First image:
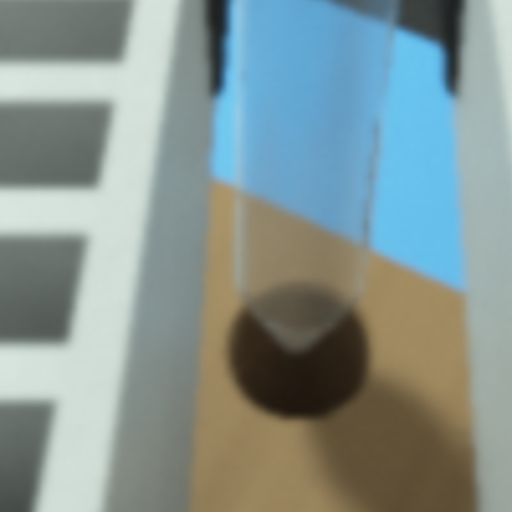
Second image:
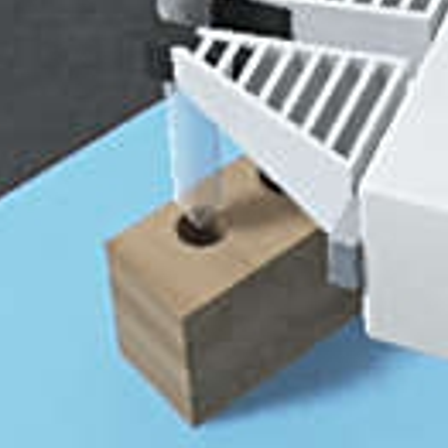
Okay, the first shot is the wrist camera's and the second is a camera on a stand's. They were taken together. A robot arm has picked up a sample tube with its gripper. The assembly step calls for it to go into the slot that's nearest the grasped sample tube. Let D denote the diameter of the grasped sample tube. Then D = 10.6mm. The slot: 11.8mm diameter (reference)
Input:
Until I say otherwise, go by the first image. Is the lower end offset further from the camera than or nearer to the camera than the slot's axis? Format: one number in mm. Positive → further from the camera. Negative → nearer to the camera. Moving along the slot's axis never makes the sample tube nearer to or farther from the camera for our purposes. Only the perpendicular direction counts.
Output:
+0.3
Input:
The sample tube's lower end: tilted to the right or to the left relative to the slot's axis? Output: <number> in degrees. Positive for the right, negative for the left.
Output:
-3
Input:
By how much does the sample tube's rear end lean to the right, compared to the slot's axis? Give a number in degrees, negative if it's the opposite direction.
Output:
+3
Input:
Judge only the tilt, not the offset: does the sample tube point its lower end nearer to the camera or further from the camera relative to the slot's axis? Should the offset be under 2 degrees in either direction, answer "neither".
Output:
neither
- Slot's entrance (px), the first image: (300, 349)
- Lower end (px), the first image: (296, 337)
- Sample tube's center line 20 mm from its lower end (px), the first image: (305, 186)
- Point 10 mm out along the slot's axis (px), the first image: (298, 280)
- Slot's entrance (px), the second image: (203, 225)
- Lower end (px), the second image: (200, 222)
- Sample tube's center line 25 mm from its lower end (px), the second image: (195, 143)
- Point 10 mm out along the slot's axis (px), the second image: (200, 196)
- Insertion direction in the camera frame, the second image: [-0.04, 0.78, 0.63]
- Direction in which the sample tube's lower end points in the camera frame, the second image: [-0.05, 0.81, 0.58]
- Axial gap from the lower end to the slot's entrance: 1.4 mm
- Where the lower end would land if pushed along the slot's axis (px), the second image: (201, 226)
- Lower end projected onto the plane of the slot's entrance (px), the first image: (296, 346)
